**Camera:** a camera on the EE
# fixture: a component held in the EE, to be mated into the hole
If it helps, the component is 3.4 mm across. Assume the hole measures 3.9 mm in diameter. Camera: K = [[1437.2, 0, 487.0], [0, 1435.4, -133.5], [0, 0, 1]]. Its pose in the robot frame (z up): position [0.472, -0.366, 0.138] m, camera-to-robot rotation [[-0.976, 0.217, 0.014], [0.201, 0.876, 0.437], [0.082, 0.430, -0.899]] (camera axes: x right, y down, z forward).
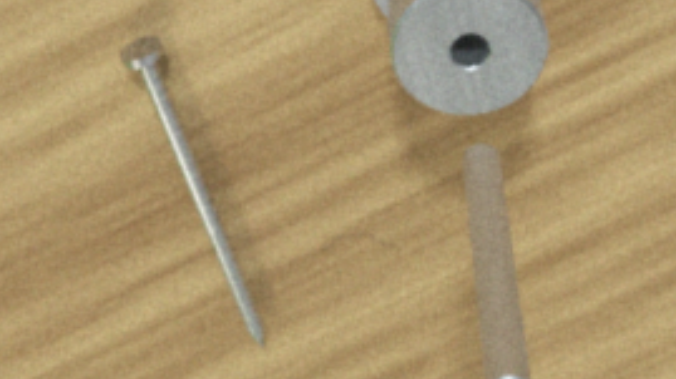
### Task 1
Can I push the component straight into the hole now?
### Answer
Not yet. Shift the component 3.1 mm towards the camera. Then push it straight in.
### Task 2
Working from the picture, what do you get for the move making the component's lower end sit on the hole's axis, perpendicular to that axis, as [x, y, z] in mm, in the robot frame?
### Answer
[-0.5, -3.1, 0.0]
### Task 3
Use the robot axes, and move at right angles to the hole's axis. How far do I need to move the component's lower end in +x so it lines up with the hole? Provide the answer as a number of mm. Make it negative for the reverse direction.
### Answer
-0.5
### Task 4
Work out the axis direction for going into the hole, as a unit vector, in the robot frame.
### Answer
[0.00, 0.00, -1.00]
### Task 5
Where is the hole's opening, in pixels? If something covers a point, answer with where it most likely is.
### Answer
(469, 51)
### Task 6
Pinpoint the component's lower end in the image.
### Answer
(480, 156)
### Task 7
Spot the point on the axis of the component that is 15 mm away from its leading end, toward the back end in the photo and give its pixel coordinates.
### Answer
(495, 273)
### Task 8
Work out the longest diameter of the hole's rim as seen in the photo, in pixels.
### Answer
40
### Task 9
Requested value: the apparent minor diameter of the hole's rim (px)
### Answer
33
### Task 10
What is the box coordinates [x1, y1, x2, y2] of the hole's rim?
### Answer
[450, 34, 489, 68]
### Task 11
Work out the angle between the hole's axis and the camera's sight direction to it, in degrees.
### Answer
33
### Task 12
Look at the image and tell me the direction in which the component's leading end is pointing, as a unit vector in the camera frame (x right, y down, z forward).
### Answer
[-0.08, -0.46, 0.89]
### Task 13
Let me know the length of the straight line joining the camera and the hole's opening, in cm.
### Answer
14.1 cm
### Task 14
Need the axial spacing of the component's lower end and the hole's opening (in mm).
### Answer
12.5
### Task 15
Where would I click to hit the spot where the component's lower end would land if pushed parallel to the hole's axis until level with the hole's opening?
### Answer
(470, 78)
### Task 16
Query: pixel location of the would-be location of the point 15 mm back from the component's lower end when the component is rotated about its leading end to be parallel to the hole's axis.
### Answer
(495, 269)
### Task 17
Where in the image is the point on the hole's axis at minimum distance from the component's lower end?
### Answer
(479, 128)
